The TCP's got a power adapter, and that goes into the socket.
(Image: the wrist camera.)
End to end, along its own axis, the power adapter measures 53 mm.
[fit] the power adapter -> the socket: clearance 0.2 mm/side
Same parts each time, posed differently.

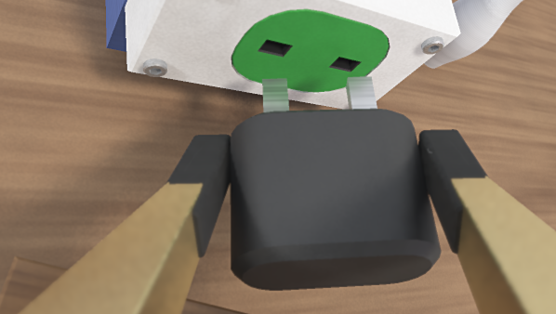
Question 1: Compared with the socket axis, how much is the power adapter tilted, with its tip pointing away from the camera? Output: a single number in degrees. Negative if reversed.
10.5

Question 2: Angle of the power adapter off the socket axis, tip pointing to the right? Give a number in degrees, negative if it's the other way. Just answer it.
2.6

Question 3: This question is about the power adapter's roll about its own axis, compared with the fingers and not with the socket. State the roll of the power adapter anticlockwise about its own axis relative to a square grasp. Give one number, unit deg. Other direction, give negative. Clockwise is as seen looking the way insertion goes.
-5.1

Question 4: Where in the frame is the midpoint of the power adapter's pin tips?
(316, 81)

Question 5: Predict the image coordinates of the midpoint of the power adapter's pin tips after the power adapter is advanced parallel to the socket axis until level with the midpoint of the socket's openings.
(312, 56)

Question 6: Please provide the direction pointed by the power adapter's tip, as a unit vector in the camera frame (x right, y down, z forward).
[-0.08, -0.87, 0.49]

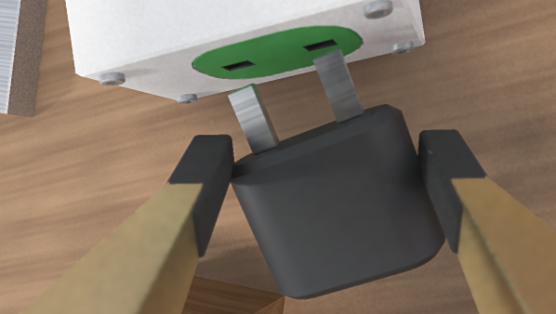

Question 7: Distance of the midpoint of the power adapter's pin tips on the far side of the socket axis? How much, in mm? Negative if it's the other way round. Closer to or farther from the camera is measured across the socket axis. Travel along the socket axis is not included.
-8

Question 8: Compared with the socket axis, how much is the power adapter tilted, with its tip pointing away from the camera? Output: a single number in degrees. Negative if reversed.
-14.1

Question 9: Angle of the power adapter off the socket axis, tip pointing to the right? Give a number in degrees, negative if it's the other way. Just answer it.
-13.8

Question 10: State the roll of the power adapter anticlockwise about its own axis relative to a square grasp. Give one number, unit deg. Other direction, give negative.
8.6

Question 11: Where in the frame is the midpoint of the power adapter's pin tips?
(282, 70)

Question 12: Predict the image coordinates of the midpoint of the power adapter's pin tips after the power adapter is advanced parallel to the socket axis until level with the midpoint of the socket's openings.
(279, 46)

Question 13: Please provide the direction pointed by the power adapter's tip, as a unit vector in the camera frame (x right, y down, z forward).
[-0.37, -0.90, -0.22]

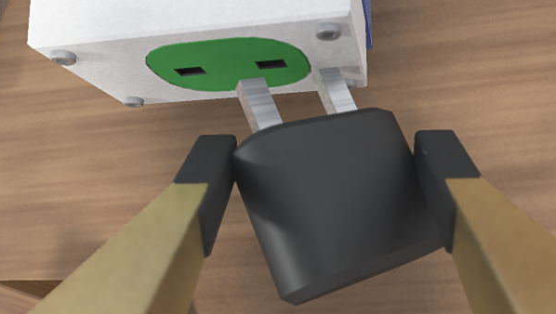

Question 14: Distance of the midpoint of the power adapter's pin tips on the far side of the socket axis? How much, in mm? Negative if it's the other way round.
-6

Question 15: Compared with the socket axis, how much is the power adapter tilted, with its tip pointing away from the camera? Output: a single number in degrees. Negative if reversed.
7.2

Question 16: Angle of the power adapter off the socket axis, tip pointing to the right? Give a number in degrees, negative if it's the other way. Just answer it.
-20.5

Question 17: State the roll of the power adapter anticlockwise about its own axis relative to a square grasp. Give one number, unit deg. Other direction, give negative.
-27.4

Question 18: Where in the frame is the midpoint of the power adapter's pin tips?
(288, 76)

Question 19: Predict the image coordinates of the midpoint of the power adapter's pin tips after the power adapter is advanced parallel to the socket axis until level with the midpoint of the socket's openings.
(288, 59)

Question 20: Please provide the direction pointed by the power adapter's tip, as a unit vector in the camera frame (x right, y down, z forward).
[-0.37, -0.90, 0.23]

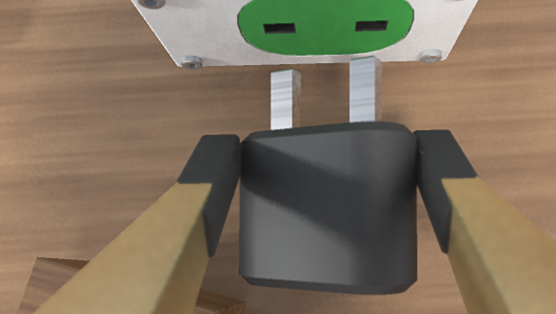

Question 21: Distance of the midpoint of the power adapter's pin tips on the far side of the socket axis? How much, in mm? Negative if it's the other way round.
3

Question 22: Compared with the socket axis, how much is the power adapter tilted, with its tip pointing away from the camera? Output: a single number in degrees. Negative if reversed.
-6.8

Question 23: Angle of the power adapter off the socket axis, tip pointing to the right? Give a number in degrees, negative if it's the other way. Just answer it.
1.1

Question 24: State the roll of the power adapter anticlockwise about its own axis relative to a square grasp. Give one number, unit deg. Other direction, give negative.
28.4

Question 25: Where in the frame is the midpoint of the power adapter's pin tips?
(323, 65)

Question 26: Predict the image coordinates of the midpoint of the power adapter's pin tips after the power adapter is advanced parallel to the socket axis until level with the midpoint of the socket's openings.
(323, 32)

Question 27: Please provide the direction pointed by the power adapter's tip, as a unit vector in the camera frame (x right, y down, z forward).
[0.00, -1.00, 0.04]

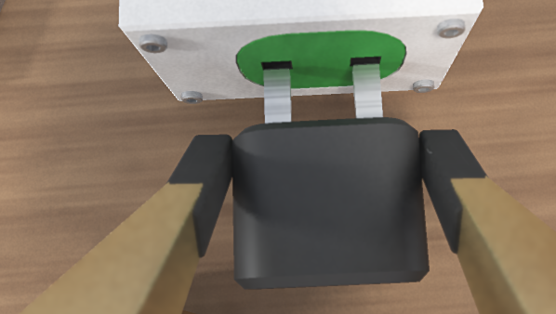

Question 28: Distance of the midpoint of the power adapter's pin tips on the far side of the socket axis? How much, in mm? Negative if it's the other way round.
0

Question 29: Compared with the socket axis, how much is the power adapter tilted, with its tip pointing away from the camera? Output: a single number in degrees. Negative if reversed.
0.6

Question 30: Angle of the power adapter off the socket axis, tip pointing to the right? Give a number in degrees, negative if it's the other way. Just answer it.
-0.2

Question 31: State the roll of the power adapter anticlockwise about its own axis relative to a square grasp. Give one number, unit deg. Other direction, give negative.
0.0

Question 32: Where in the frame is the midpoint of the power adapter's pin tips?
(321, 68)

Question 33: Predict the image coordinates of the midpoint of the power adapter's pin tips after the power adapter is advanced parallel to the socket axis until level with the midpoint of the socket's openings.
(320, 63)

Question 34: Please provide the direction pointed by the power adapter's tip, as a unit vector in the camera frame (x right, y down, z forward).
[-0.04, -0.98, 0.18]

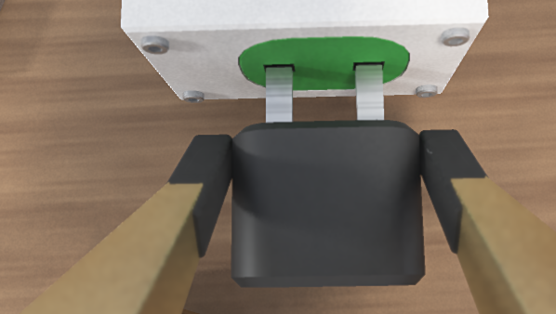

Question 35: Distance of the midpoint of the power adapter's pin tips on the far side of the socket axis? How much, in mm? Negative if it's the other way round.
0

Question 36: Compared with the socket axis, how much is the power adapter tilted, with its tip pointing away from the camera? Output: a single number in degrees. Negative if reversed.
0.0

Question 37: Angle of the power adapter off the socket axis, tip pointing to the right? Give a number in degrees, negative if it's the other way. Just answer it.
0.0

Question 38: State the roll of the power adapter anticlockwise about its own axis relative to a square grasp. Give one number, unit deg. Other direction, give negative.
0.0

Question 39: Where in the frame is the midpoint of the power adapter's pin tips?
(323, 67)

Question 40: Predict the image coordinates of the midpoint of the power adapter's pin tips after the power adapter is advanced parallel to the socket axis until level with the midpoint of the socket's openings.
(323, 67)

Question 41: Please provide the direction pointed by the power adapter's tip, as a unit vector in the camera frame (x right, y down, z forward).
[-0.01, -0.99, 0.16]

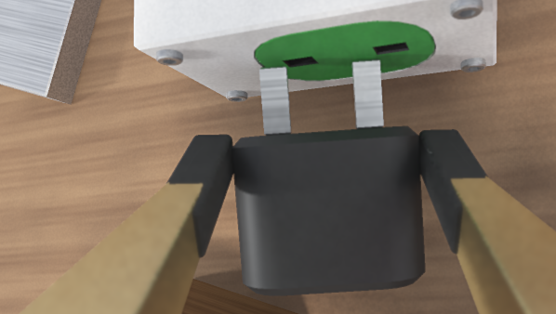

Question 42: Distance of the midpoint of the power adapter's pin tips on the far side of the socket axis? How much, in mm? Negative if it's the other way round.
1

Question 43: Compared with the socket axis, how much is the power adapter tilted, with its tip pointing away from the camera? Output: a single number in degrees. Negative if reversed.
-11.1

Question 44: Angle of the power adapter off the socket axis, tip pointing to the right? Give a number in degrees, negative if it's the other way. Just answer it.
-1.9

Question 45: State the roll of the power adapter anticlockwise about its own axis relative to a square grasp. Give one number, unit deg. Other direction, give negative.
-0.3

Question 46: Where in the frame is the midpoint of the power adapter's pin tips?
(319, 64)

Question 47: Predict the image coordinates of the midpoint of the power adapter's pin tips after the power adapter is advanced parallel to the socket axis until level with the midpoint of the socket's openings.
(319, 58)

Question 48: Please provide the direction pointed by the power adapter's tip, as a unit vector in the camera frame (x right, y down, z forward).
[-0.07, -0.99, -0.09]

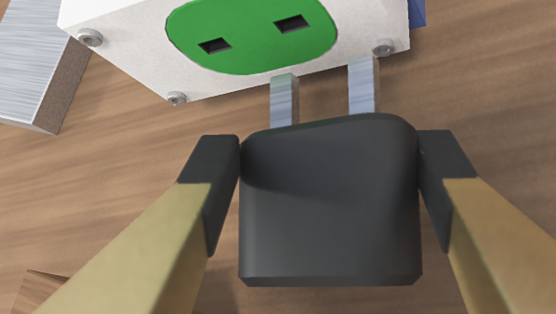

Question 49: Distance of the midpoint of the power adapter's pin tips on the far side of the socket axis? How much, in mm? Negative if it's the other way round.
1

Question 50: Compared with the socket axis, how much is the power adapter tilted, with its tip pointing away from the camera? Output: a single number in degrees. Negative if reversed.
-9.4

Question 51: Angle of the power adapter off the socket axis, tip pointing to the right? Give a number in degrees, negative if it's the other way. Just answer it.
-2.2

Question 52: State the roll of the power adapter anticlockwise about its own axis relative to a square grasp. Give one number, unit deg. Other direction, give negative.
27.5

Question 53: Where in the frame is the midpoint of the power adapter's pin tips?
(322, 67)

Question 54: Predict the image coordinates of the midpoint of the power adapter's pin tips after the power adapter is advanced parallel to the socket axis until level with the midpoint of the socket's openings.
(322, 42)

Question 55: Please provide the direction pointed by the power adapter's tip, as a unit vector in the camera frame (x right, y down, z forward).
[-0.01, -0.99, 0.16]
